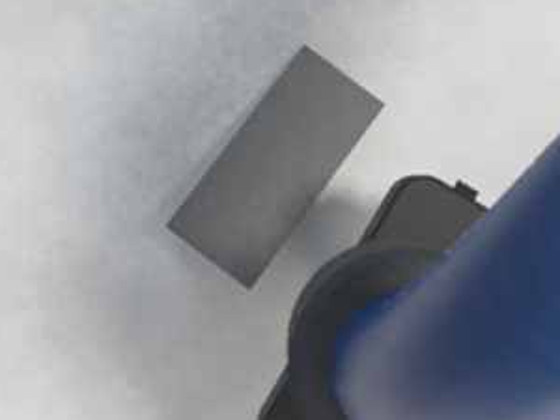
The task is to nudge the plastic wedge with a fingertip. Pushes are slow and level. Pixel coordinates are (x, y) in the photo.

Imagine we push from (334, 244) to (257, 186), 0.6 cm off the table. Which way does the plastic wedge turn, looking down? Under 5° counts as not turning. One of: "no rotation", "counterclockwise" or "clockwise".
no rotation
